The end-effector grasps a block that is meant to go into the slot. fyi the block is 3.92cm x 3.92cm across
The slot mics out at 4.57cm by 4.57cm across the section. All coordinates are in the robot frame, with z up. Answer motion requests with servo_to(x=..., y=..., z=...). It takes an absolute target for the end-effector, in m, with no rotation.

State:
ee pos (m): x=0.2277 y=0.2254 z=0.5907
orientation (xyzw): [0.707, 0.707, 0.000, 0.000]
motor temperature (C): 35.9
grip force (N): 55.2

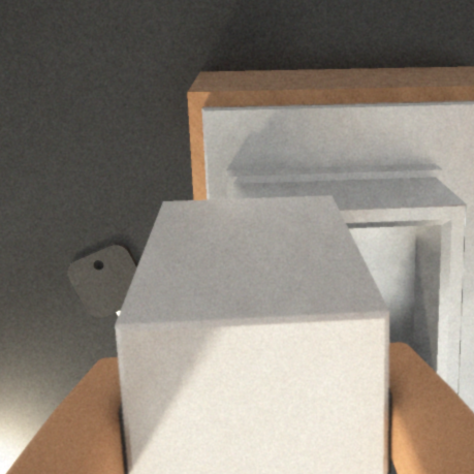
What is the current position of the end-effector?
x=0.2277 y=0.2254 z=0.5907

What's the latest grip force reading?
55.2 N
